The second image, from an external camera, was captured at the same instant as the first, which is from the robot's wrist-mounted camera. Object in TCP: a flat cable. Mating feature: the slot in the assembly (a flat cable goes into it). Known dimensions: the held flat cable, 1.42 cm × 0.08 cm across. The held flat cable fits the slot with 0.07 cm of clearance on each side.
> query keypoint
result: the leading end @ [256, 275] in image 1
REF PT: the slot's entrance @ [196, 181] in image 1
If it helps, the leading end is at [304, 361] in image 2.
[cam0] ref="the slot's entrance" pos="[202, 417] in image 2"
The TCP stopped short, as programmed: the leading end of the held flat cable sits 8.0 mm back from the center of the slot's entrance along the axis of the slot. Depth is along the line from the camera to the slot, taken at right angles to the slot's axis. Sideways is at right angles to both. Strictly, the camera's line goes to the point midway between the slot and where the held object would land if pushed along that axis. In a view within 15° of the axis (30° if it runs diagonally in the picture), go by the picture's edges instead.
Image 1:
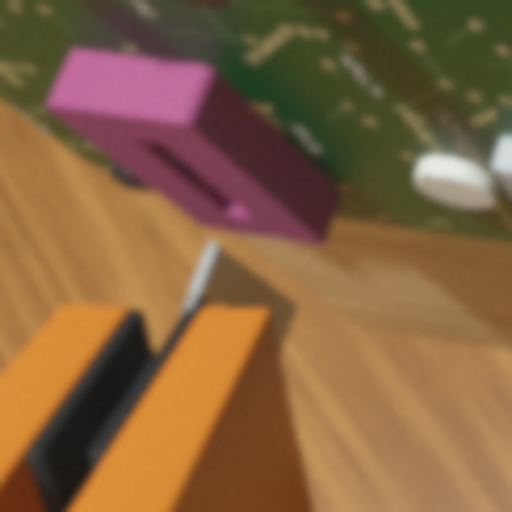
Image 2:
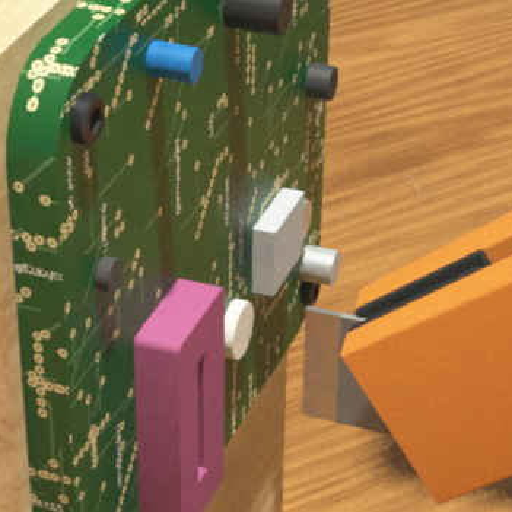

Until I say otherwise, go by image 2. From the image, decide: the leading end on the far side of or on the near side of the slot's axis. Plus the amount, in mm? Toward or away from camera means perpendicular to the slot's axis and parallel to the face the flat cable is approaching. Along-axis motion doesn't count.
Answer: 7 mm to the far side
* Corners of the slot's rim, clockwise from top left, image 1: [137, 141], [160, 144], [248, 217], [228, 214]
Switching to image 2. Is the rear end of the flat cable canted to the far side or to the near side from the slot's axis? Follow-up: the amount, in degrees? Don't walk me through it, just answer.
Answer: 0°
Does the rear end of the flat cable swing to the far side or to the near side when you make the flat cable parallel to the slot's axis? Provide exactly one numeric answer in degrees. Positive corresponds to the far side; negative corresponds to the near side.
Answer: 0
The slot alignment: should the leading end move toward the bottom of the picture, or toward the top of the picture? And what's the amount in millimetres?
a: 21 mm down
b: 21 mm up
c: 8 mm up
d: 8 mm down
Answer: d
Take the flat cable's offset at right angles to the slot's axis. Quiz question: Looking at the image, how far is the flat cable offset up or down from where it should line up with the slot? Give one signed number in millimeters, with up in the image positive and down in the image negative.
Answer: +8 mm
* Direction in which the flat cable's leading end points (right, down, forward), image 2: [-0.94, -0.22, 0.28]
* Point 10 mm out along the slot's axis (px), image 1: [150, 292]
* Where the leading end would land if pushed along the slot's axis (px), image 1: [291, 183]
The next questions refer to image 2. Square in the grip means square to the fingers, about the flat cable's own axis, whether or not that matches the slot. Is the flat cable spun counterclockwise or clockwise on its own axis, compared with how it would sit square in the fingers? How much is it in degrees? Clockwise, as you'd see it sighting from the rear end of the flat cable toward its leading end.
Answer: 6° counterclockwise
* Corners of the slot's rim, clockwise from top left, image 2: [206, 353], [206, 468], [199, 479], [199, 363]
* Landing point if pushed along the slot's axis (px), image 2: [236, 346]
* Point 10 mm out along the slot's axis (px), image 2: [289, 437]
